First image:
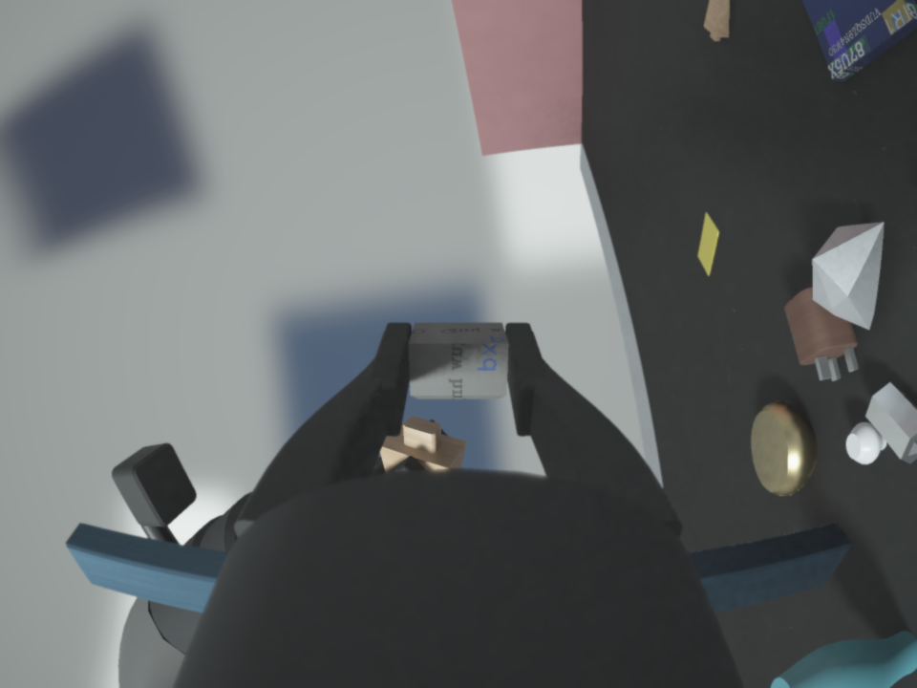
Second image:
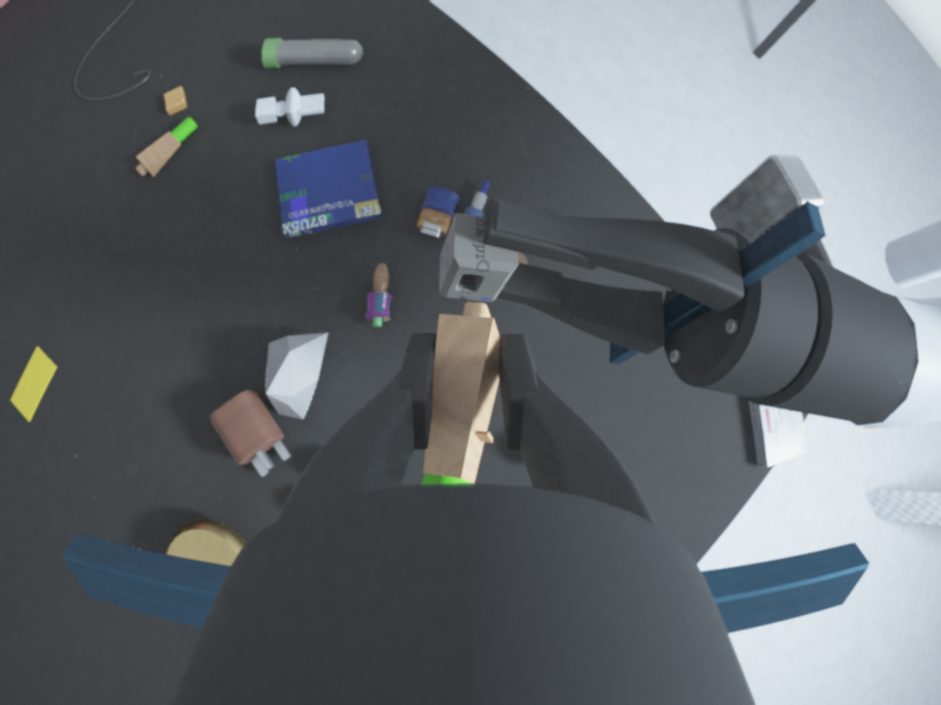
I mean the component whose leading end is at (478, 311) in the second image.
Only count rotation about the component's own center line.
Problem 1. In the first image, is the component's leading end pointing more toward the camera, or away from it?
toward
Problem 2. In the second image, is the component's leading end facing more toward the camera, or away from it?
away
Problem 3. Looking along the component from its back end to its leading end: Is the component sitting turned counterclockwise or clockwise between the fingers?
counterclockwise
